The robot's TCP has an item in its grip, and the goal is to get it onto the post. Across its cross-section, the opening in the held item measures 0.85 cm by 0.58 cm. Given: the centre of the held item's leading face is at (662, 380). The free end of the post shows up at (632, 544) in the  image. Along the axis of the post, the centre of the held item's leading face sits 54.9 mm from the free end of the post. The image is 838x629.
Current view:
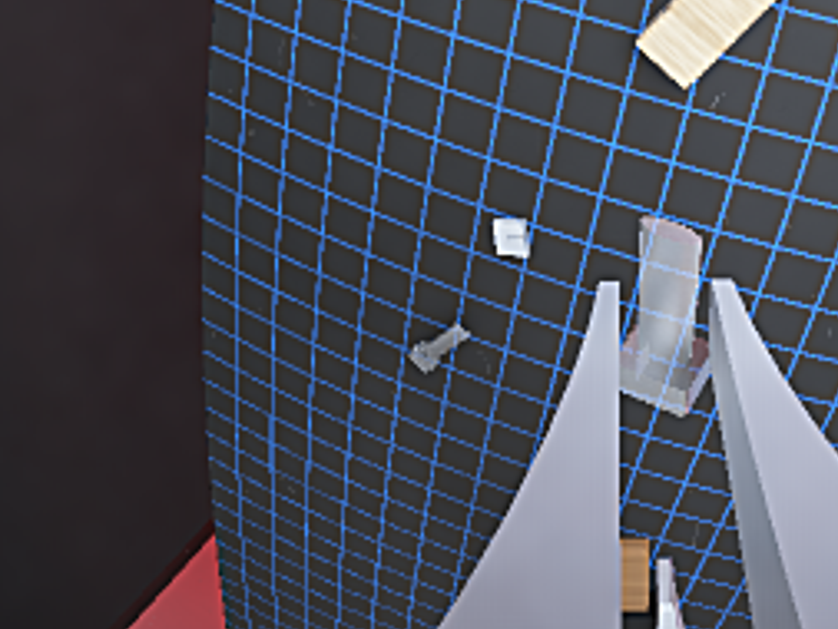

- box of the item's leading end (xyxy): [611, 343, 712, 418]
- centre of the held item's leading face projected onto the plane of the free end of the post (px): (657, 531)
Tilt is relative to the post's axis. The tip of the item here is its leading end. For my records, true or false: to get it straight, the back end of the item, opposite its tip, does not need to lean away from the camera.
False
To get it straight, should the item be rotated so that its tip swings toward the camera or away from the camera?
Toward the camera
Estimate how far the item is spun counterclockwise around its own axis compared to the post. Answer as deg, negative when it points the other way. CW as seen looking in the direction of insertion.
-28
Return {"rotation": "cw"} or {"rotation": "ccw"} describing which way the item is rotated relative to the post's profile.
{"rotation": "cw"}
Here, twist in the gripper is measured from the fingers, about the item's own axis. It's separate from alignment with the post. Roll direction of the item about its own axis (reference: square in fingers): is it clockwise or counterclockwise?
clockwise
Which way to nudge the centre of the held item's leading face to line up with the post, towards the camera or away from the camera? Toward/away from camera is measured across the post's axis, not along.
towards
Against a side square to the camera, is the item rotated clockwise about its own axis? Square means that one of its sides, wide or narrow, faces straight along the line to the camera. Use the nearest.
yes
